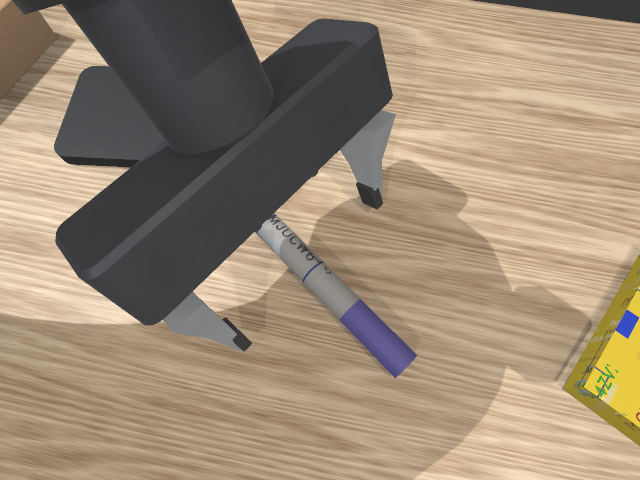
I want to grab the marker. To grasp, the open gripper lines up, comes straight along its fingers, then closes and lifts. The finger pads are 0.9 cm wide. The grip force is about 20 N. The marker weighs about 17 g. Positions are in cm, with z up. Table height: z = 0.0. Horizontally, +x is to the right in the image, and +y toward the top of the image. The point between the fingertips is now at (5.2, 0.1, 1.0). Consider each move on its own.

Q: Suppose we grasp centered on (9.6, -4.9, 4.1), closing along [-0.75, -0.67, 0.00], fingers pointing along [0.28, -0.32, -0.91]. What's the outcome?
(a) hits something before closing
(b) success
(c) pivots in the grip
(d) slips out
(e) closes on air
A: e

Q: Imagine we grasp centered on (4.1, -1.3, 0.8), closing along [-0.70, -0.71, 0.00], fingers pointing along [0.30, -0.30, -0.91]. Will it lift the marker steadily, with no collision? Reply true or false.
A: true

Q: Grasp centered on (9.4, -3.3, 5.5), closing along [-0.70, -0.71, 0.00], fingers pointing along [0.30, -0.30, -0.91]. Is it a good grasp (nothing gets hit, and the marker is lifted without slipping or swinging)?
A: No

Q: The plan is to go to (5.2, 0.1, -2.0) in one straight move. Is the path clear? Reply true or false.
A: false
